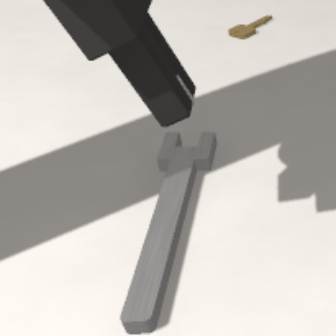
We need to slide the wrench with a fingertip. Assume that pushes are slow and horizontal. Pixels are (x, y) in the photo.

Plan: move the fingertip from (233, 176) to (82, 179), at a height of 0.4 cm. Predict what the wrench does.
It slides, and turns counterclockwise by about 45° (seen from above).
